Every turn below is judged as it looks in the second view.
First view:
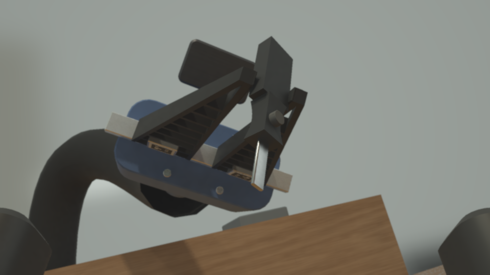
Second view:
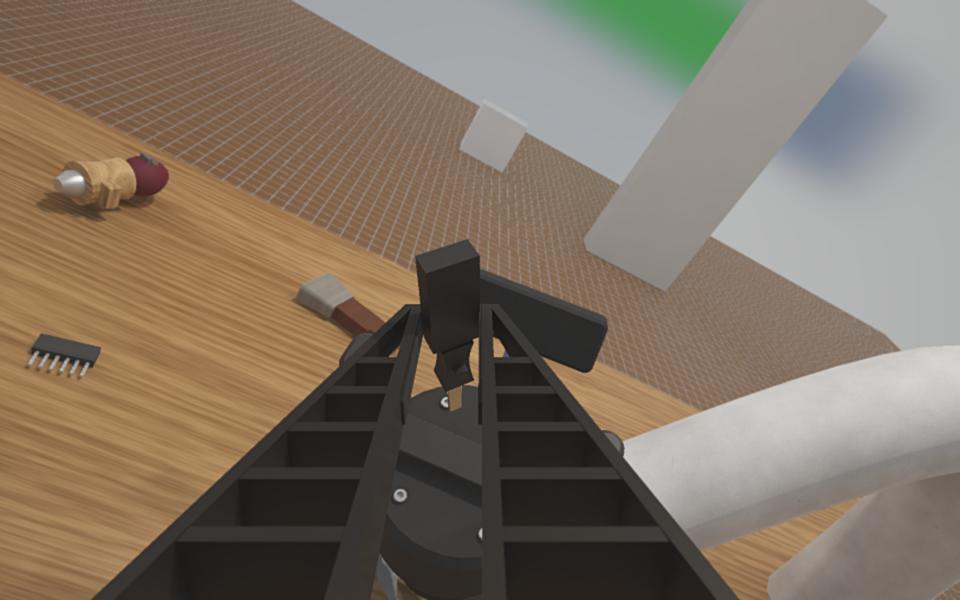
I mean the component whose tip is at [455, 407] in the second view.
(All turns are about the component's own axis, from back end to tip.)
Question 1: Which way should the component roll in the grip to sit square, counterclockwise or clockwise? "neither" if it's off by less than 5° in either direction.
Clockwise
